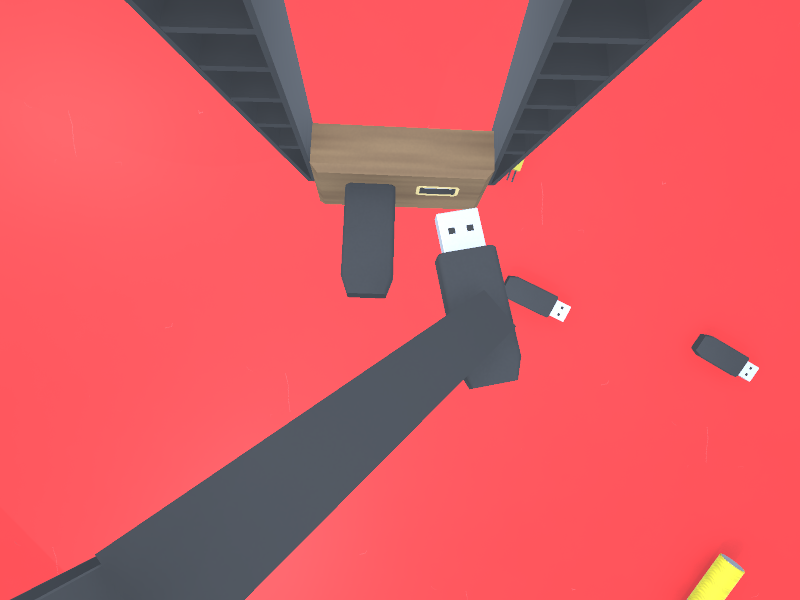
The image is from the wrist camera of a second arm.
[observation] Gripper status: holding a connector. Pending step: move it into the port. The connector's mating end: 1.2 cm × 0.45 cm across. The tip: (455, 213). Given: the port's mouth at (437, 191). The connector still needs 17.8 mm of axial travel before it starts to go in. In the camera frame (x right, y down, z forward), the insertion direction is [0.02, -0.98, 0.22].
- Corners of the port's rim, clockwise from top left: (419, 187), (456, 188), (454, 194), (418, 193)
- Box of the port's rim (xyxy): [418, 187, 456, 194]
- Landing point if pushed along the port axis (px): (455, 156)
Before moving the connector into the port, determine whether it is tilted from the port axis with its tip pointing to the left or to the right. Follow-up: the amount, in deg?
Left, 12°
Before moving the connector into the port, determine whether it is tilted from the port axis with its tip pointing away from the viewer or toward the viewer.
Toward
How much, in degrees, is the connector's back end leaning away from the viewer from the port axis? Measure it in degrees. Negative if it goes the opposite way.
2
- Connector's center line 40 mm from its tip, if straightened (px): (455, 352)
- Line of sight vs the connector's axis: 71°
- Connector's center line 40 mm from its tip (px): (485, 350)
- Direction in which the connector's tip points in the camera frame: [-0.18, -0.96, 0.19]
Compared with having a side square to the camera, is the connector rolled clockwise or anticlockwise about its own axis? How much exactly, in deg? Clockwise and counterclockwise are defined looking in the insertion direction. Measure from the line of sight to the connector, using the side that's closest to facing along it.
Clockwise, 13°
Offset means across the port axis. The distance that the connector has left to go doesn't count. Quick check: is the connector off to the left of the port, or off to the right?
It's off to the right.
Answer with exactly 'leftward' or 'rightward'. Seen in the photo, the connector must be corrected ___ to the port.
leftward
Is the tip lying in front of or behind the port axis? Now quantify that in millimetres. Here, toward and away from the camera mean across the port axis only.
In front, 23.3 mm
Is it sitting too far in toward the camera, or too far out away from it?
Too far in toward the camera
